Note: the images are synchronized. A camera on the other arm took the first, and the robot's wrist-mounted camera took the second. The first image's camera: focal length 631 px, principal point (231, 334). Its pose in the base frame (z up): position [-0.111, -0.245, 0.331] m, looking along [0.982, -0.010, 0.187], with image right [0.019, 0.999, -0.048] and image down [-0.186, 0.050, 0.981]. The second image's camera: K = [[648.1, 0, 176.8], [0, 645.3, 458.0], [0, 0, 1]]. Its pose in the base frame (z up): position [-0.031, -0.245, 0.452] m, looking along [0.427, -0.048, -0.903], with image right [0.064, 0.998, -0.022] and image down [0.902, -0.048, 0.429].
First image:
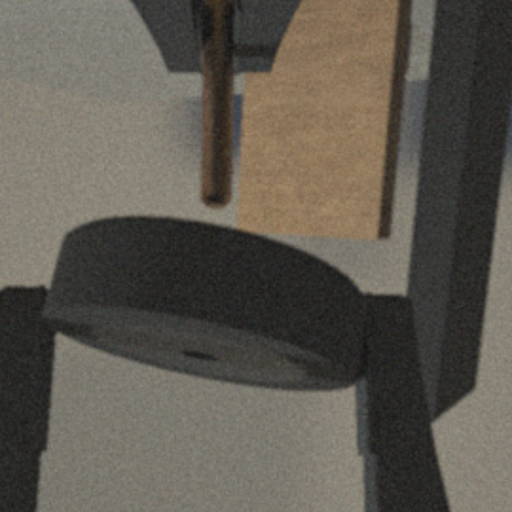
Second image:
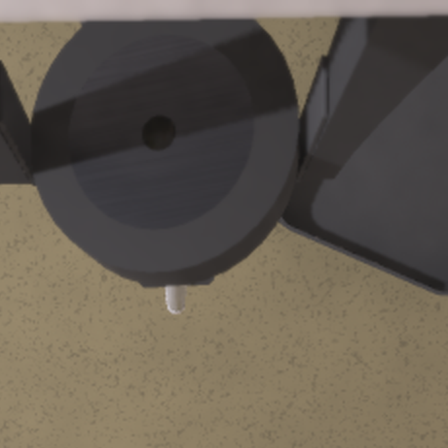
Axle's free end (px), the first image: (216, 206)
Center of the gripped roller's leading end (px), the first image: (215, 279)
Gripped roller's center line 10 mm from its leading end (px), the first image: (199, 353)
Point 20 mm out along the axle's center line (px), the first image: (213, 348)
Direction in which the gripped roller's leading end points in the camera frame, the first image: [0.19, -0.96, 0.21]
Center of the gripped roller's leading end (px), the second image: (172, 162)
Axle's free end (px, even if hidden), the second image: (173, 218)
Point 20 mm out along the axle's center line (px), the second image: (173, 187)
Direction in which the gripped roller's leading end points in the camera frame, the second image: [0.19, -0.05, 0.98]
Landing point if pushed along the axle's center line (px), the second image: (173, 182)
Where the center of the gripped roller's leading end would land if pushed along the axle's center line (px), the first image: (216, 192)

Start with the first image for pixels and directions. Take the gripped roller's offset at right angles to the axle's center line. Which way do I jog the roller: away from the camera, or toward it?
away

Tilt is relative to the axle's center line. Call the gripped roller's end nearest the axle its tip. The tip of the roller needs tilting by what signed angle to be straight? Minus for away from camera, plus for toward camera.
+5.7°

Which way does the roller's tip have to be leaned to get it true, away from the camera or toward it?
Toward

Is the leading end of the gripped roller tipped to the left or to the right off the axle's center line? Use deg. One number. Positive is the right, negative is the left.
10.7
